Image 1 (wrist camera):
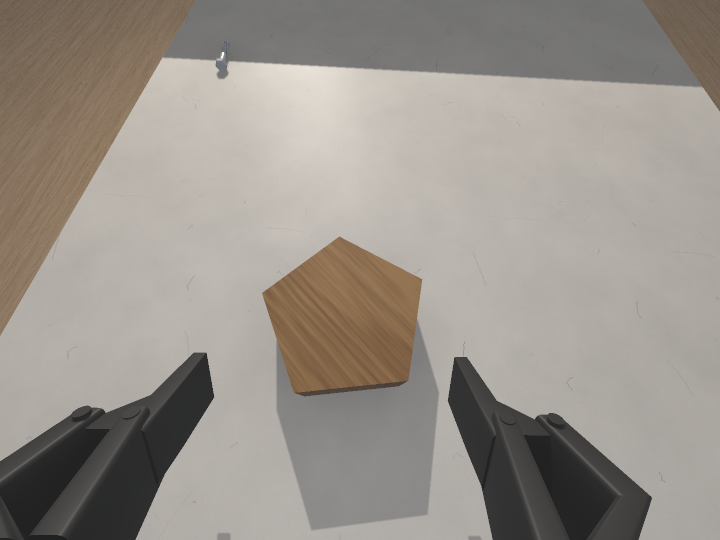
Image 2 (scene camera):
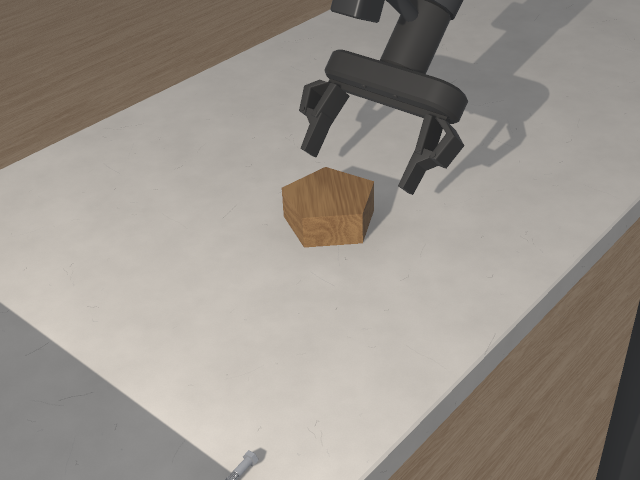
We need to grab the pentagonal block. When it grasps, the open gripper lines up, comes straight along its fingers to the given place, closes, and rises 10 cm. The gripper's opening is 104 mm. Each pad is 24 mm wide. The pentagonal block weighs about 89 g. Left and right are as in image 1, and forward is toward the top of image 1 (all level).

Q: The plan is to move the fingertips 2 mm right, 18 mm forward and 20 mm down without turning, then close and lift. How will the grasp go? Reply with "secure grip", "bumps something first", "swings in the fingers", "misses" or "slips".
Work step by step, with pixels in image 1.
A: Open fingertips: [239, 343] and [438, 347]
Their height above the table: 19 mm
Way in: clear.
The fingers overlap it by 25 mm from their tips.
Width at the pads: 70 mm
Once gripped, the pads press on it about 20° from head-on.
Weight: about 89 g
Center of mass: [346, 319]
The pads can hold that.
Answer: secure grip

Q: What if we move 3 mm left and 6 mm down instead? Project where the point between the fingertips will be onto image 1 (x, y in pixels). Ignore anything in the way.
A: [324, 379]

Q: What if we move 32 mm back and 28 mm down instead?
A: [332, 455]
